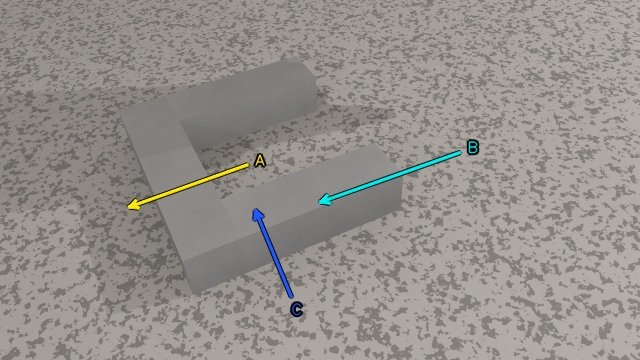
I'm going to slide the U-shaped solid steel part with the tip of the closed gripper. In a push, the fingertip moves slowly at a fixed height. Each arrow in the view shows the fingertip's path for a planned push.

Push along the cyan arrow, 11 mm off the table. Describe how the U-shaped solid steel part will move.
It slides, and turns clockwise by about 20° (seen from above).
